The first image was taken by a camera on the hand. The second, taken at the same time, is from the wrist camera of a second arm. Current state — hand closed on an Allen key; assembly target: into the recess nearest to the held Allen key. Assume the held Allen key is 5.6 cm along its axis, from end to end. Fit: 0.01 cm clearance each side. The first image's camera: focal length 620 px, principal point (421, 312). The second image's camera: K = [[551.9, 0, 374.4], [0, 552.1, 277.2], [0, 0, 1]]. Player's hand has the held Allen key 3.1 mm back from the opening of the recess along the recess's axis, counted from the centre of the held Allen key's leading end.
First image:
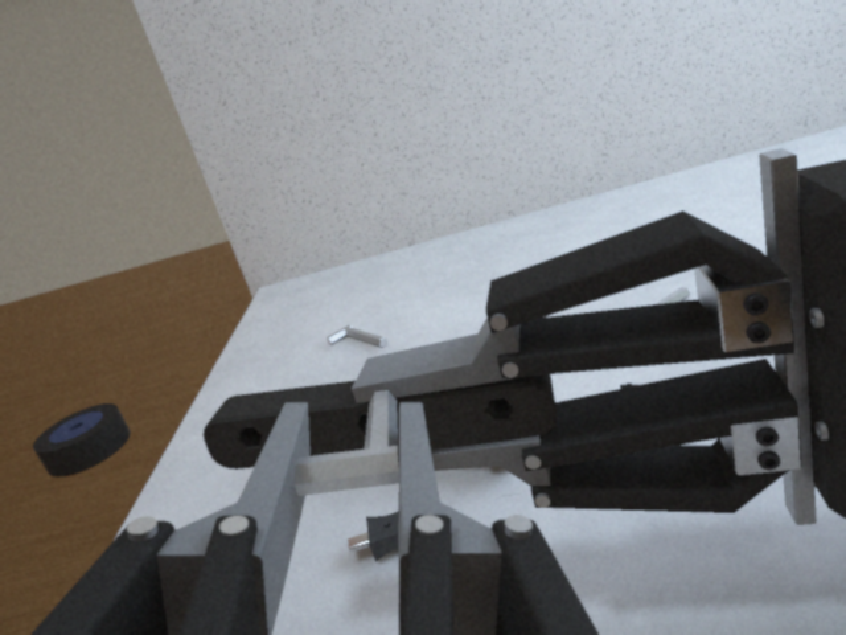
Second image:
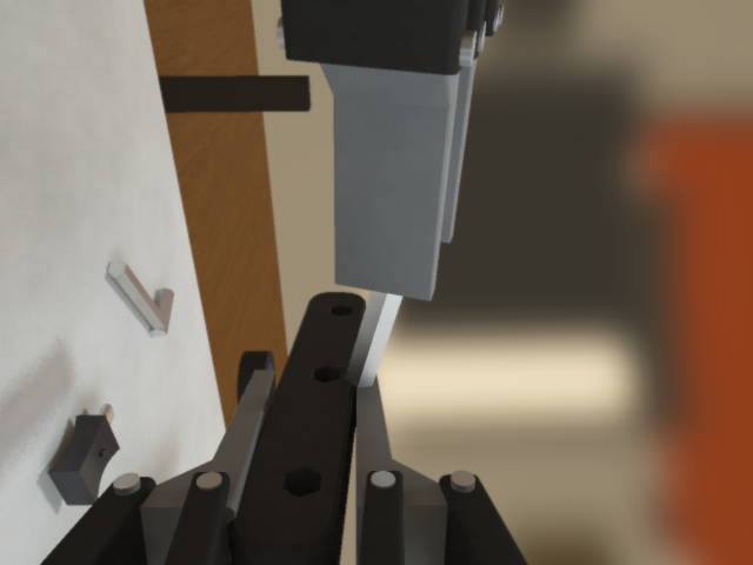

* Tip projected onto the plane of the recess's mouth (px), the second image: (359, 388)
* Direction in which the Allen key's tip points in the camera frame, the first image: [-0.05, -0.13, 0.99]
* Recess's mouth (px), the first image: (369, 424)

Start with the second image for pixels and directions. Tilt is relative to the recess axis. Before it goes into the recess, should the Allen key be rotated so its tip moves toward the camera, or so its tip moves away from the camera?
It should be rotated so its tip moves toward the camera.

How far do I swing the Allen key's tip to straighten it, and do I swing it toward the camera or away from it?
14°, toward the camera
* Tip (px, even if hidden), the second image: (359, 378)

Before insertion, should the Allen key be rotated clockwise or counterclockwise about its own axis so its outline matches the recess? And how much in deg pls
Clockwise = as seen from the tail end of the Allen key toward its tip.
4° counterclockwise
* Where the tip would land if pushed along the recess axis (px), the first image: (384, 396)
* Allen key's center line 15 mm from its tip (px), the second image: (373, 334)
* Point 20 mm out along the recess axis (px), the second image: (325, 305)

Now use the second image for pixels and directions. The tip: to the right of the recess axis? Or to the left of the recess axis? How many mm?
8.6 mm right

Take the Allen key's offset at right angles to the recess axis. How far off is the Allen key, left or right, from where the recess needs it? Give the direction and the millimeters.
8.6 mm right

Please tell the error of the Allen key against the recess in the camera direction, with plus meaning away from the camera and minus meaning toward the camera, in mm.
-7.8 mm
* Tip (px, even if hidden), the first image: (383, 401)
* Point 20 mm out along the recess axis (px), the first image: (356, 463)

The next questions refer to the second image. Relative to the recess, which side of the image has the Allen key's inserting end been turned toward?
Left

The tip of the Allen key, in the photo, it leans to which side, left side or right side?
left
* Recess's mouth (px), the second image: (326, 373)

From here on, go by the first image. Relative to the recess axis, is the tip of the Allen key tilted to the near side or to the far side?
Far side

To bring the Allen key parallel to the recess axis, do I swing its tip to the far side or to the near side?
Near side
